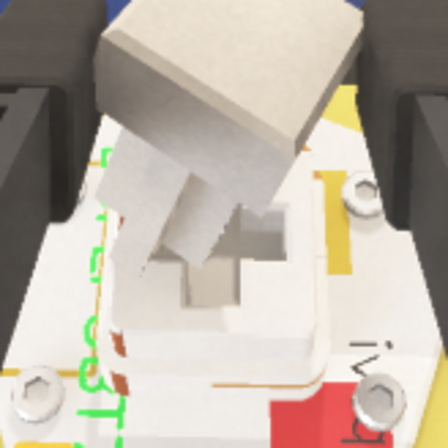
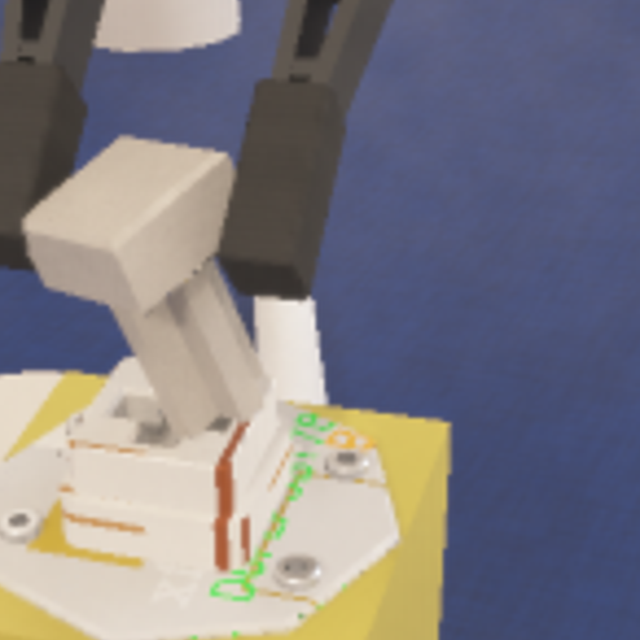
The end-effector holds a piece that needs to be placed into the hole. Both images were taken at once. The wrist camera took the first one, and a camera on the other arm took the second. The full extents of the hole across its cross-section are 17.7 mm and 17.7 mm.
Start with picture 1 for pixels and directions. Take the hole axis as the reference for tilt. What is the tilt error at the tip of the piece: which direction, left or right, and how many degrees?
Left, 17°
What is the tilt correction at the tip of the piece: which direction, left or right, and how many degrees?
Right, 17°
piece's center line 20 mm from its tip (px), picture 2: (167, 294)
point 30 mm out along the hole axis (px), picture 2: (158, 229)
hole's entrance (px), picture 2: (172, 409)
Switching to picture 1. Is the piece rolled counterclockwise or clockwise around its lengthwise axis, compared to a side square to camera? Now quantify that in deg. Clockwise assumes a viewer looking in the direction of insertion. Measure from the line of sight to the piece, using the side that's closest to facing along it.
8° clockwise
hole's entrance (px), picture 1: (214, 231)
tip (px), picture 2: (219, 402)
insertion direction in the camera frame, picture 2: [0.09, 0.80, 0.59]
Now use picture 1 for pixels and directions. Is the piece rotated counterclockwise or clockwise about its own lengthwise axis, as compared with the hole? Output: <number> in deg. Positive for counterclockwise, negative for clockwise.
-28
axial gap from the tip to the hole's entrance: 0.2 cm
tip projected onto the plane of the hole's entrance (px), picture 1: (156, 228)
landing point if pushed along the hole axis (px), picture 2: (219, 416)
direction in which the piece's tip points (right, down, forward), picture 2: [0.39, 0.73, 0.56]
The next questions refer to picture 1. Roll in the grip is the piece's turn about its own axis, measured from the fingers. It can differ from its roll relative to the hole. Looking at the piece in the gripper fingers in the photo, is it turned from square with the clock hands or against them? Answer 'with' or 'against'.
with
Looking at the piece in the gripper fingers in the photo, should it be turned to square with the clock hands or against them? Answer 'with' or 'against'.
against
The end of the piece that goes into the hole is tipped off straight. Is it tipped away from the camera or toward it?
toward
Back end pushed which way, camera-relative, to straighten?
Toward the camera.
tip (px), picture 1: (155, 220)
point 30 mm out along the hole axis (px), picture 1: (214, 110)
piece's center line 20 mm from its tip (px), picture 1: (199, 126)
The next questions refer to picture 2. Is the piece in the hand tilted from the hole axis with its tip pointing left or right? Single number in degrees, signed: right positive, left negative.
+18
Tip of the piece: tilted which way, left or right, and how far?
18° to the right
